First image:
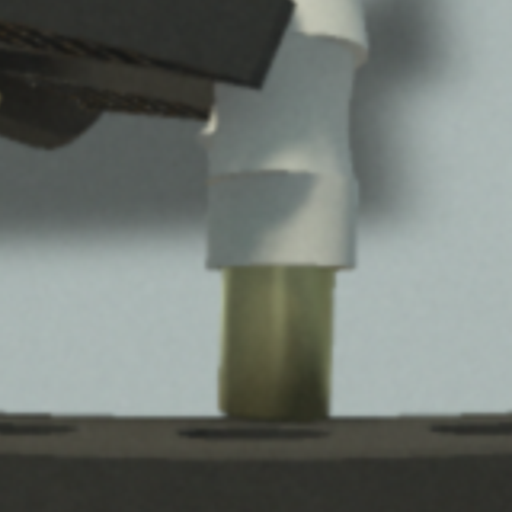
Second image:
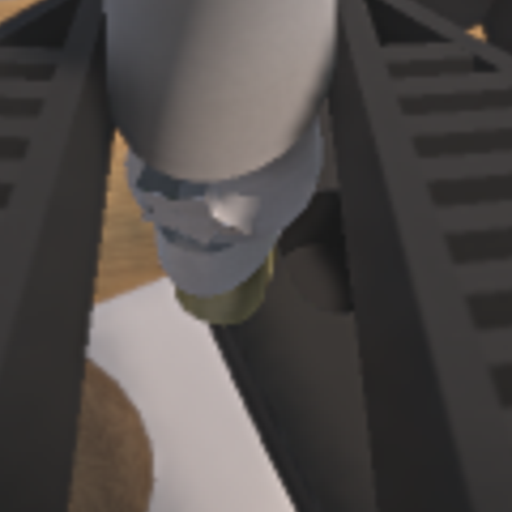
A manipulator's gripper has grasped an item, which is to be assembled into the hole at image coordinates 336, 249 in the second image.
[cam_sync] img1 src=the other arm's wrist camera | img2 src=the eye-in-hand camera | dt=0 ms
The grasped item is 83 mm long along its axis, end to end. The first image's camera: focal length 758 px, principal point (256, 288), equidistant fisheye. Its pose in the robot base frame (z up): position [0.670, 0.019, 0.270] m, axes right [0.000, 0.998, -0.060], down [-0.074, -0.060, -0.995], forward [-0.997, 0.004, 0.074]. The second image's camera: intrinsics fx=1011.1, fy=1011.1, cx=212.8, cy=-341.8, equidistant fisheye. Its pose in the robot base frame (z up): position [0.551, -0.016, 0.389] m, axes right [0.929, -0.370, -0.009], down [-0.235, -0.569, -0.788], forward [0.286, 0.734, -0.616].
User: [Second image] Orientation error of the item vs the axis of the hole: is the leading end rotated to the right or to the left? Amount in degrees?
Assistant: 0 degrees

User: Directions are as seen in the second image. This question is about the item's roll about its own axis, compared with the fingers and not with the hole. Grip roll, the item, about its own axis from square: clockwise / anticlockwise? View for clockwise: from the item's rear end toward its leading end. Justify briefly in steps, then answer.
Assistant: Across its leading end, its midline runs from (185, 259) to (267, 280)
Square in the fingers, that would run from (183, 270) to (269, 269)
So it's rolled about 17° clockwise
=> Clockwise

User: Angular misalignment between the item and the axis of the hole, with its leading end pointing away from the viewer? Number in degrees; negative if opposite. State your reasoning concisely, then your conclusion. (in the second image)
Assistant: Leading end at (226, 270)
50 mm back along its center line: (222, 55)
If it were straight, that would be at (222, 70)
The difference has a component of 15.2 px away from the viewer
At about 9.43 px/mm, that's 15.2 / 9.43 = 1.6 mm
Its rear end leans asin(1.6 / 50) = 2° that way, so its leading end points toward the viewer
=> -2

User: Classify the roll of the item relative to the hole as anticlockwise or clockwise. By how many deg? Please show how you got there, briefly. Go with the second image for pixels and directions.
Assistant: Across its leading end, its midline runs from (185, 259) to (267, 280)
Matched to the hole, that would run from (186, 284) to (265, 256)
So it's rolled about 39° clockwise
=> Clockwise, 39 degrees

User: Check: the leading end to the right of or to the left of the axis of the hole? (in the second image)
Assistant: Left

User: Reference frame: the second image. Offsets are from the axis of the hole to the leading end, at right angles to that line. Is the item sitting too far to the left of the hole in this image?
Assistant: Yes

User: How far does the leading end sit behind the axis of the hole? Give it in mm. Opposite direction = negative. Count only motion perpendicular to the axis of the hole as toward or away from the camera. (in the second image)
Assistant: -4.6

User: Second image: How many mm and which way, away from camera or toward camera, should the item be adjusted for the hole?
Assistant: 4.6 mm away from the camera.
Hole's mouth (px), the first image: (253, 431)
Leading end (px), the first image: (273, 415)
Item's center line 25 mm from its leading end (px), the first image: (278, 232)
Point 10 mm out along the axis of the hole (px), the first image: (253, 346)
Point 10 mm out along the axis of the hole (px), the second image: (342, 219)
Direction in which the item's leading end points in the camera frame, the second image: [0.02, 0.84, 0.54]
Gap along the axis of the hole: 0.4 mm
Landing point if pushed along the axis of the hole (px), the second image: (226, 271)
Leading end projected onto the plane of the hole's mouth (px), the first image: (273, 418)

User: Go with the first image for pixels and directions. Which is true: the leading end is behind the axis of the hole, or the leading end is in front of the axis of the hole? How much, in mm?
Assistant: Behind, 14.1 mm

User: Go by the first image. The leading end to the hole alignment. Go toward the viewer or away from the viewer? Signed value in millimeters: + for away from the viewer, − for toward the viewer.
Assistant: -14.1

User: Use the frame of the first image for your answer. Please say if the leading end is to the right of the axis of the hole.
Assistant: Yes
